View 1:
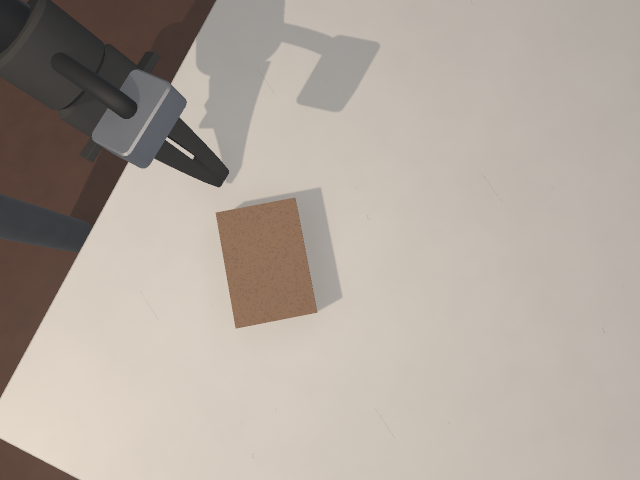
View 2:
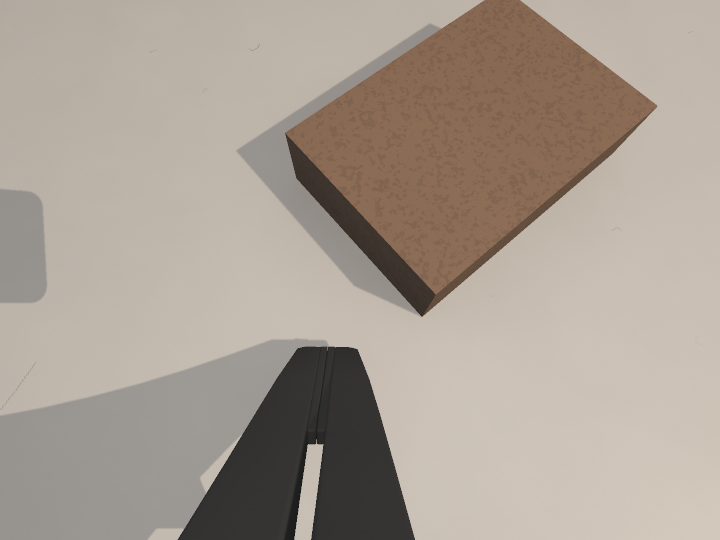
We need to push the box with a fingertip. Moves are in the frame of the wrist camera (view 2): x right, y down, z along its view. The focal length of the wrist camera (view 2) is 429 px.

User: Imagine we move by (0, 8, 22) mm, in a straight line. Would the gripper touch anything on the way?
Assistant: Yes.

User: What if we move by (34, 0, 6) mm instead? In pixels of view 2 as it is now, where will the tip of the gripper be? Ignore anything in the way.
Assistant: (427, 349)

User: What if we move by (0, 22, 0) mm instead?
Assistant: (328, 416)
